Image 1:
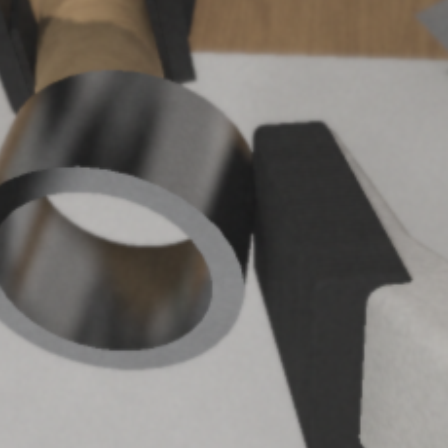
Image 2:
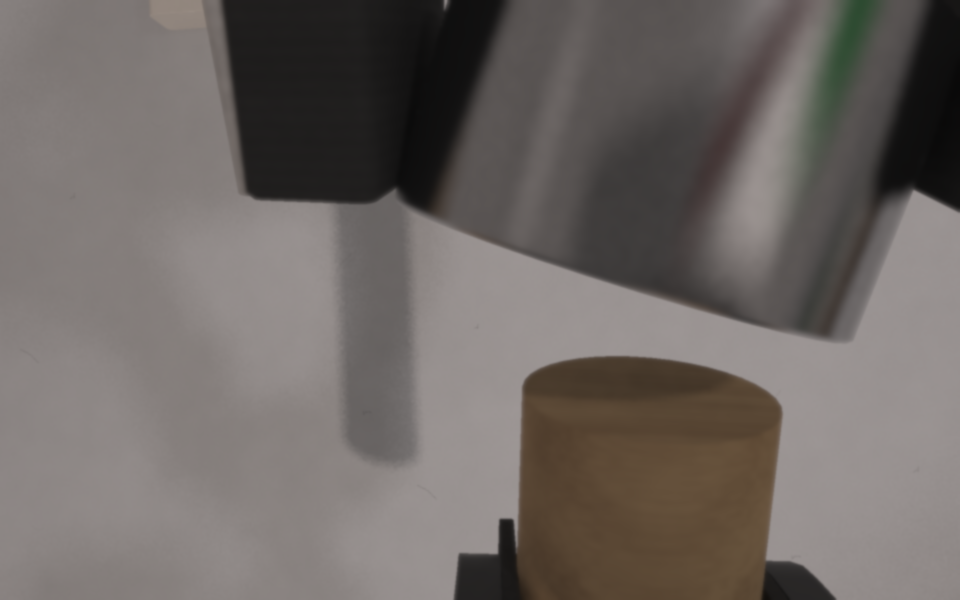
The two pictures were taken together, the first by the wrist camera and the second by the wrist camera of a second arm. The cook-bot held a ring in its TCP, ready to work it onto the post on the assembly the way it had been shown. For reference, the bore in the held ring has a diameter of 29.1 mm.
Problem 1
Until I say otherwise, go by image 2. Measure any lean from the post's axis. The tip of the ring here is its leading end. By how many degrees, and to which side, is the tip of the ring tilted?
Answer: 15° to the left

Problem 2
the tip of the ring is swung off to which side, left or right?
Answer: left

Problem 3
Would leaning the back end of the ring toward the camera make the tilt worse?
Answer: No

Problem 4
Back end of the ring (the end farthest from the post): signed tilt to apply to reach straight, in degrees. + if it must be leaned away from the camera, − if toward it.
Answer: -6°
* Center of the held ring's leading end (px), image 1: (131, 173)
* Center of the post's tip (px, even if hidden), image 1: (103, 133)
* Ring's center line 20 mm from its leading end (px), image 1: (100, 275)
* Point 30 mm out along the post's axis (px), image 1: (111, 263)
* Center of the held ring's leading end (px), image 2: (611, 263)
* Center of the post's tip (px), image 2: (647, 392)
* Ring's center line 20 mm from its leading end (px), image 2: (692, 18)
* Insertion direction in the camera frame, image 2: [-0.02, 0.98, 0.21]
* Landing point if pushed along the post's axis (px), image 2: (604, 388)
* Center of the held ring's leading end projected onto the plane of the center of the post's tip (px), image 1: (126, 132)
